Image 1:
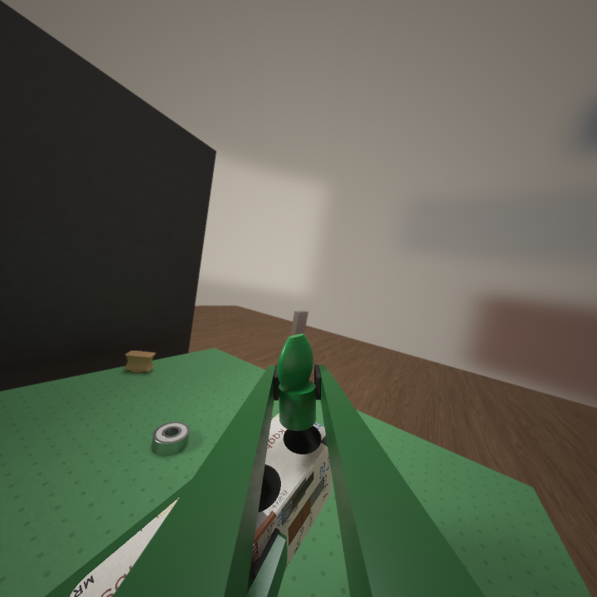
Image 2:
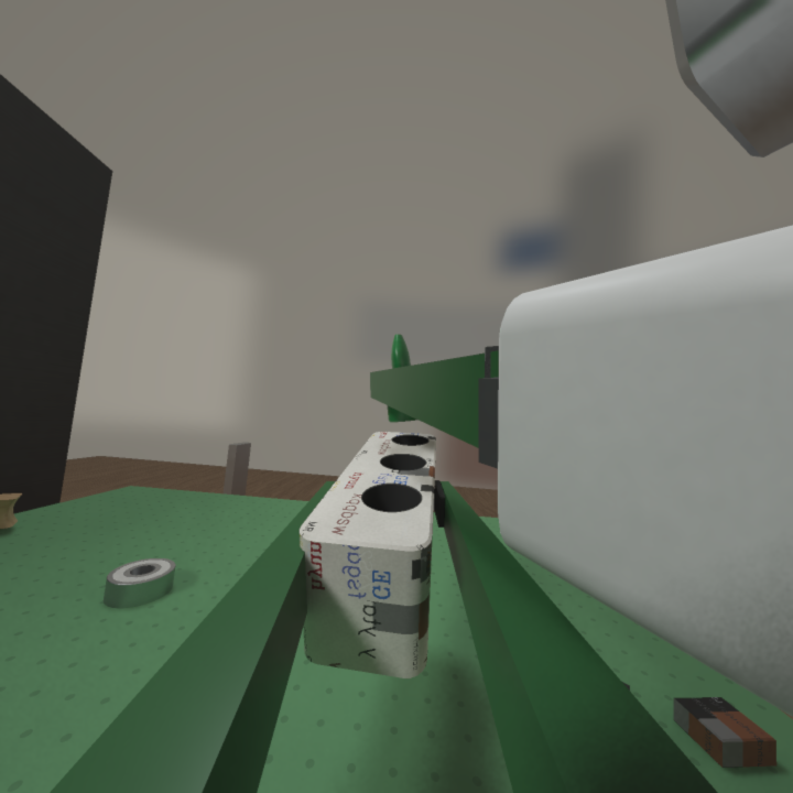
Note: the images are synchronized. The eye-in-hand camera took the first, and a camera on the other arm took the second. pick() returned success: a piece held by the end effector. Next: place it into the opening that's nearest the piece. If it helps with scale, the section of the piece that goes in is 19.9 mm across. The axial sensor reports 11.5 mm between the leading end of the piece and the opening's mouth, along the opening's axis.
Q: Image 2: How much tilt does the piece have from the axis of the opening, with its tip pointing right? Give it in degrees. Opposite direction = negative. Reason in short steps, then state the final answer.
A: Tip at (406, 420)
30 mm back along its center line: (401, 365)
If it were straight, that would be at (408, 364)
The difference has a component of 6.7 px left
At about 1.86 px/mm, that's 6.7 / 1.86 = 3.6 mm
Its tail end leans asin(3.6 / 30) = 7° that way, so its tip points right
Answer: 7
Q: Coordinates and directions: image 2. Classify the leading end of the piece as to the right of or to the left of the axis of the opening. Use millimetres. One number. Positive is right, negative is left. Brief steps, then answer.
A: Tip at (406, 420), opening at (410, 439)
Gap along the axis ≈ 11.5 mm
Pushed straight in, it lands at (406, 440)
Its miss has a component of 3.8 px left
Scale that way ≈ 1.81 px/mm
Offset = 3.8 / 1.81 = 2.1 mm
Answer: -2.1
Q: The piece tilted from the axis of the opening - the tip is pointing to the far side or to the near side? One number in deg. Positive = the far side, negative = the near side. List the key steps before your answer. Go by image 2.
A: If it were straight, the piece would be seen about 76° from end-on
It's seen about 86° from end-on
Its tail end leans 86 - 76 = 10° to the far side, so its tip points to the near side
Answer: -10
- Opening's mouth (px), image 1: (302, 437)
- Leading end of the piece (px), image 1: (297, 420)
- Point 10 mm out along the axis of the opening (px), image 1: (302, 422)
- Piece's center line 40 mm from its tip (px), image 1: (296, 346)
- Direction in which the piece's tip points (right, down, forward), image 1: [0.01, 1.00, 0.05]
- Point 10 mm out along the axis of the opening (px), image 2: (410, 422)
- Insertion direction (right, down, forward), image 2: [-0.02, 0.99, 0.16]
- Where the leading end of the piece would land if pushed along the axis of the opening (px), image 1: (297, 437)
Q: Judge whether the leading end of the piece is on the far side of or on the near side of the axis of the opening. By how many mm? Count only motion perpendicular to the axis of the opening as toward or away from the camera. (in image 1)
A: Near side, 0.1 mm
